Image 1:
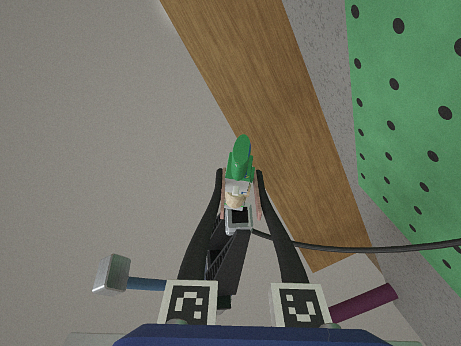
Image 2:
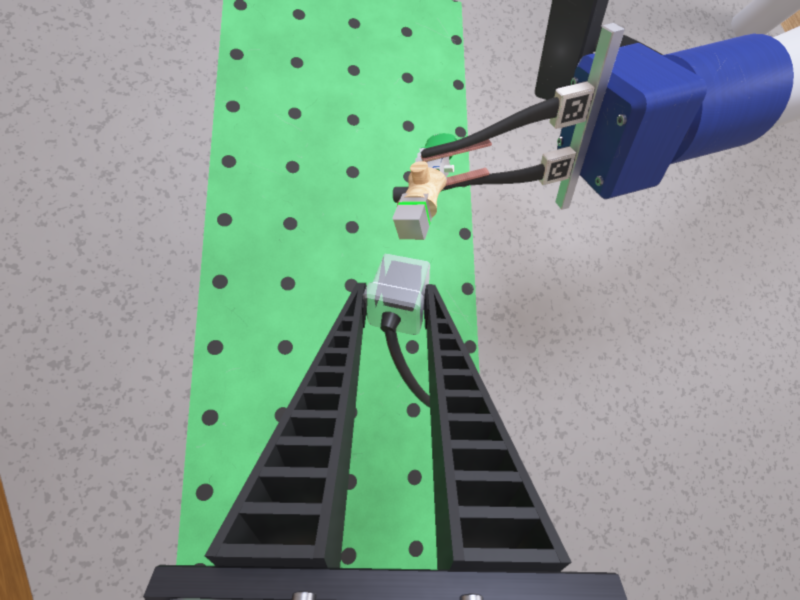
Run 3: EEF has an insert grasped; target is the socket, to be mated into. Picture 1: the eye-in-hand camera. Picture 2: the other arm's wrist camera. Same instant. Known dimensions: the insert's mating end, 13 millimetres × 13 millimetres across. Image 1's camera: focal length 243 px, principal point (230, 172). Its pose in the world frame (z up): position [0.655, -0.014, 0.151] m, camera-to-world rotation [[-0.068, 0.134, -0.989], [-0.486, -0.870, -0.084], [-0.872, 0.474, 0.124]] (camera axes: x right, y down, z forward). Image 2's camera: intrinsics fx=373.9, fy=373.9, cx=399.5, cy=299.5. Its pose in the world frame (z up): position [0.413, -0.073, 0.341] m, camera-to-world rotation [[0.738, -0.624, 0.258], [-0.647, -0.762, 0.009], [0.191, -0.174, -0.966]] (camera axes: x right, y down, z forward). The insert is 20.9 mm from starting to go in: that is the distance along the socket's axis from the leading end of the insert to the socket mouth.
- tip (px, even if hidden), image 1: (234, 201)
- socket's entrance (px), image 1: (239, 214)
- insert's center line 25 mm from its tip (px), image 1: (236, 188)
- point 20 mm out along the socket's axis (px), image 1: (241, 207)
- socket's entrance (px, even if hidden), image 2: (406, 272)
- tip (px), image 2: (408, 229)
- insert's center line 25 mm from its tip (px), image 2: (421, 195)
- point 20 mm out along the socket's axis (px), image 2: (418, 240)
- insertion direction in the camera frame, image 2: [-0.27, 0.79, -0.55]
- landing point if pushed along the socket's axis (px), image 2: (396, 263)
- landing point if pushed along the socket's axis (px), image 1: (233, 209)

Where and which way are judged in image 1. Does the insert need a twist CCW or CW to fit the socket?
It needs an 11.8° twist CCW.

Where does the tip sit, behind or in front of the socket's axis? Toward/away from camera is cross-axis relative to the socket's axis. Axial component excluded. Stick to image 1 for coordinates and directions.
behind

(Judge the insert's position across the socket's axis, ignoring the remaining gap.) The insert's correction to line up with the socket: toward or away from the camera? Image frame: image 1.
Toward

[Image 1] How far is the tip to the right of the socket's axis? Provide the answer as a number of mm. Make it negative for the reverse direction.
-6.1

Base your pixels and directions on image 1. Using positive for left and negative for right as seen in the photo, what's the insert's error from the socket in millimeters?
+6.1 mm

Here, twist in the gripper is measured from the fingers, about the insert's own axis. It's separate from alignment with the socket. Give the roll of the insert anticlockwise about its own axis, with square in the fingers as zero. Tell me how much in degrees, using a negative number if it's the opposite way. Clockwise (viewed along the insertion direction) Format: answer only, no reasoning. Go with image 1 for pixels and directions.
-7.0
